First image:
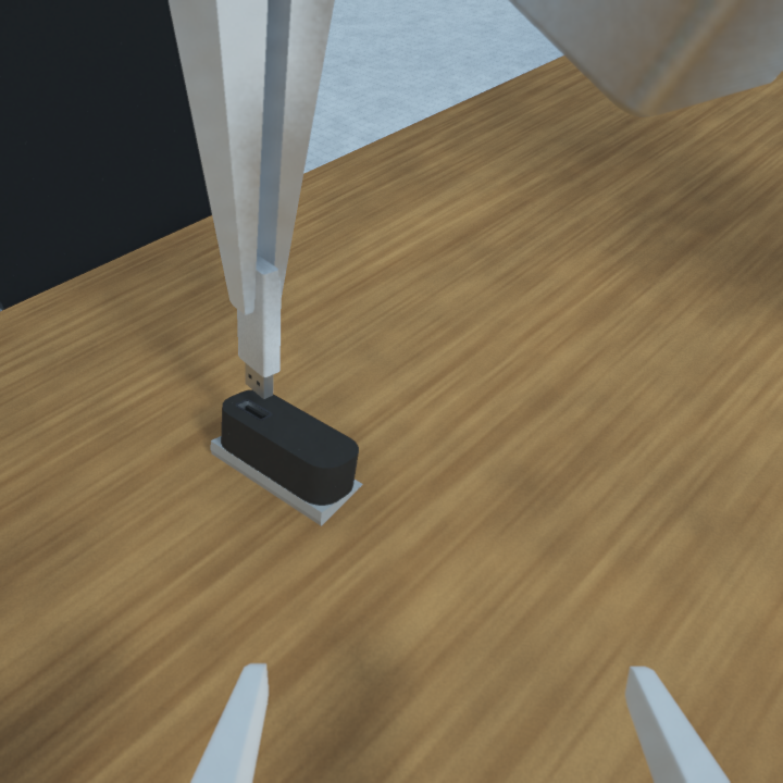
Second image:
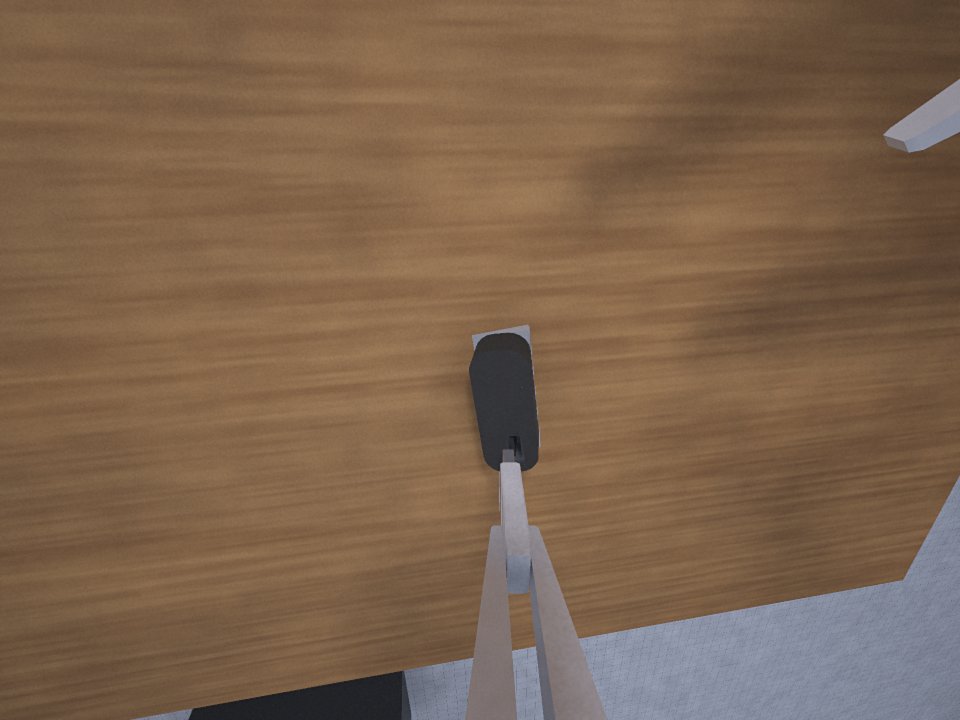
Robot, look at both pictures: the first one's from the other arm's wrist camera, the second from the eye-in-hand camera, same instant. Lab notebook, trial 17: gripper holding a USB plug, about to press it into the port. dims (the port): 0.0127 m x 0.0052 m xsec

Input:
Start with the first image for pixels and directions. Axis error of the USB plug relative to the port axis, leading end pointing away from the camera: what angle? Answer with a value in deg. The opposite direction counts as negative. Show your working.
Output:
Leading end at (259, 389)
50 mm back along its center line: (258, 273)
If it were straight, that would be at (267, 265)
The difference has a component of 7.1 px nearer to the camera
At about 1.09 px/mm, that's 7.1 / 1.09 = 6.5 mm
Its back end leans asin(6.5 / 50) = 7° that way, so its leading end points further from the camera
Final answer: 7
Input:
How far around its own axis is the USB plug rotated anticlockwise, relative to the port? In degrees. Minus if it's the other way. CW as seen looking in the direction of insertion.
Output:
-8
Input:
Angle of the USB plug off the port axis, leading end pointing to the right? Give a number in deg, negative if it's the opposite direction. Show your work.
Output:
Leading end at (259, 389)
50 mm back along its center line: (258, 273)
If it were straight, that would be at (267, 265)
The difference has a component of 8.8 px to the left
At about 2.99 px/mm, that's 8.8 / 2.99 = 2.9 mm
Its back end leans asin(2.9 / 50) = 3° that way, so its leading end points to the right
Final answer: 3
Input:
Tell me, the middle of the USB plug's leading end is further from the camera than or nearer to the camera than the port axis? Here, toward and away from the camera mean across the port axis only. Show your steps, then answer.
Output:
The first image: leading end at (259, 389), port at (253, 409)
The second image: leading end at (507, 461), port at (515, 448)
Let g be the gap along the axis, d the offset away from the first image's camera, and s the offset to the right in the first image
s ≈ 1.5 mm
In the first image it looks 7.7 mm out along the axis: 0.84 g + 0.54 d = 7.7
In the second image it looks -2.6 mm across the axis (right is positive): -0.59 d - 0.81 s = -2.6
Solving: g = 7.7 mm, d = 2.3 mm
Final answer: Further
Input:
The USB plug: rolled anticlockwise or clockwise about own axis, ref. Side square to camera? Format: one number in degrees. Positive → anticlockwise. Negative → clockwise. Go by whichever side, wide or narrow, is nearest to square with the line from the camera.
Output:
35
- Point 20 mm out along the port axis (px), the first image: (256, 364)
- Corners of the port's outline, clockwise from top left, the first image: (237, 405), (247, 400), (270, 414), (260, 419)
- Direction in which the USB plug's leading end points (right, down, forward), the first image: [-0.11, 0.78, 0.62]
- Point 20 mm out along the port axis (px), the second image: (512, 481)
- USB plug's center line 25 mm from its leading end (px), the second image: (511, 504)
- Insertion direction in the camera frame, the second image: [0.13, -0.44, 0.89]
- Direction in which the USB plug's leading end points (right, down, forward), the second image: [0.00, -0.38, 0.92]
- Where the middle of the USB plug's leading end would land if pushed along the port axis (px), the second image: (508, 449)
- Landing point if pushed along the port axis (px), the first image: (258, 406)
